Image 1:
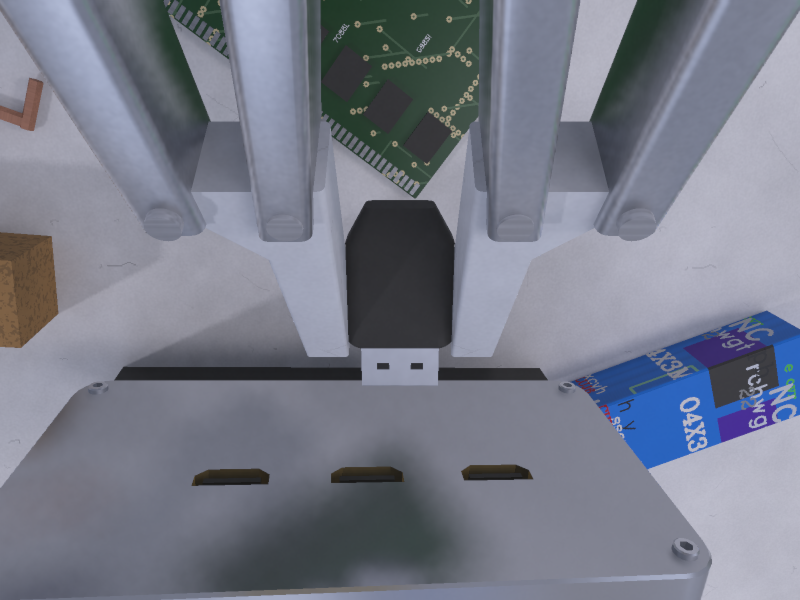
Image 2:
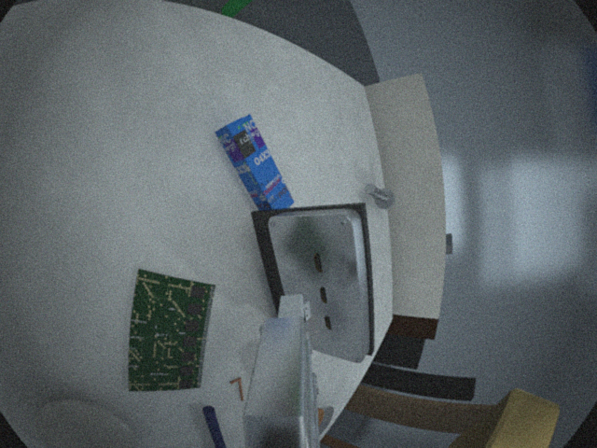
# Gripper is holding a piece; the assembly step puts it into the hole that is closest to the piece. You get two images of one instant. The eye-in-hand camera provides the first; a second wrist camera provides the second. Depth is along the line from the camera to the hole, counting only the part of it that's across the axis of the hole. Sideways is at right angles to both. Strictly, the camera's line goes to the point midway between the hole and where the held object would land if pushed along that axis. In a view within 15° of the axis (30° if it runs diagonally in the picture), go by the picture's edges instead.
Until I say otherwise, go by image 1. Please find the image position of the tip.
(399,380)
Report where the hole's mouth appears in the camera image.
(367,474)
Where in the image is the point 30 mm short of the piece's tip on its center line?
(399,225)
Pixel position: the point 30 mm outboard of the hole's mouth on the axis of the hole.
(373,340)
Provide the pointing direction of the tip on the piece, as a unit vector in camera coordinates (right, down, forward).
[0.00, 0.93, 0.36]
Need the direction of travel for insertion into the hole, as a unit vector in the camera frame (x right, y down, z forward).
[-0.06, 0.93, 0.35]
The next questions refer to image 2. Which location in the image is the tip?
(307,307)
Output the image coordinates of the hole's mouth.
(323,295)
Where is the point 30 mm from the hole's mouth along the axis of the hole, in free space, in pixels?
(299,318)
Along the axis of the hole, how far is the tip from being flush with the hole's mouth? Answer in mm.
23 mm
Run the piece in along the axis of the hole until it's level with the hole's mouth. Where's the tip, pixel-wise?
(325,289)
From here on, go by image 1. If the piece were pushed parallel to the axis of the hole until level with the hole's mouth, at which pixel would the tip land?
(393,481)
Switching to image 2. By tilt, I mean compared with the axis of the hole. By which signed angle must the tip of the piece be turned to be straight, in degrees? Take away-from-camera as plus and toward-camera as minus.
+2°
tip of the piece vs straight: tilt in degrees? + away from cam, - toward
-2°
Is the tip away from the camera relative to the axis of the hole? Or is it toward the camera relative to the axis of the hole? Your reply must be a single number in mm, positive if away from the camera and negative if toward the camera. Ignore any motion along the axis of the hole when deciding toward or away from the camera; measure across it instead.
-5
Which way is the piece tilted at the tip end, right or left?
Left
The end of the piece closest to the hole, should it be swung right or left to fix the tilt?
It should be swung right.
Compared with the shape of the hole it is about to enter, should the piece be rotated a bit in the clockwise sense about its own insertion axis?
No
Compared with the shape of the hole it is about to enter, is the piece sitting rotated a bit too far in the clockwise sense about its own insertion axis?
Yes
